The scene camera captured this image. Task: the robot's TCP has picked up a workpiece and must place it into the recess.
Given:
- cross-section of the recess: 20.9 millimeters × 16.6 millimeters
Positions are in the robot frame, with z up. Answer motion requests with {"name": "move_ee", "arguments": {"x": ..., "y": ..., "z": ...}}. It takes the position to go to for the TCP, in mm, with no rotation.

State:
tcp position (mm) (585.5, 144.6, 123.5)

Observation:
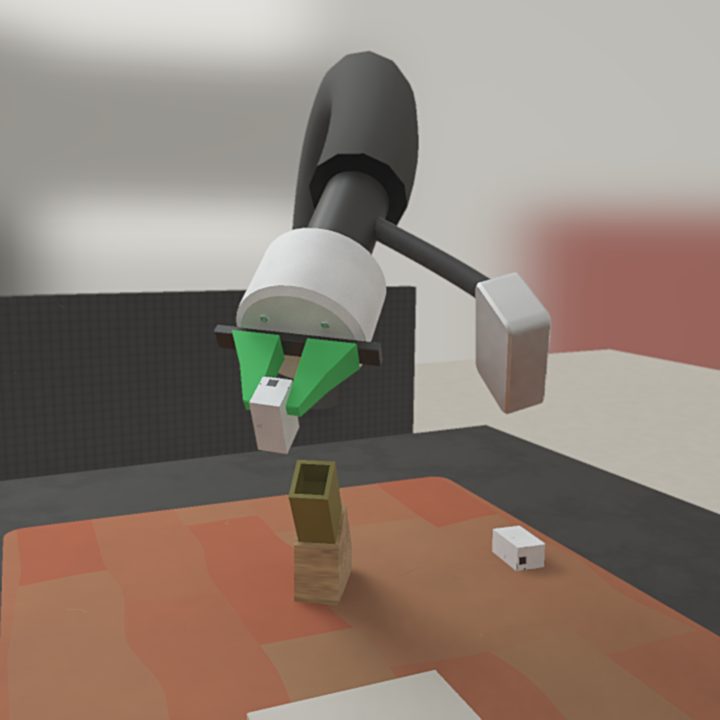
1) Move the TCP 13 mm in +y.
{"name": "move_ee", "arguments": {"x": 585.5, "y": 157.6, "z": 123.5}}
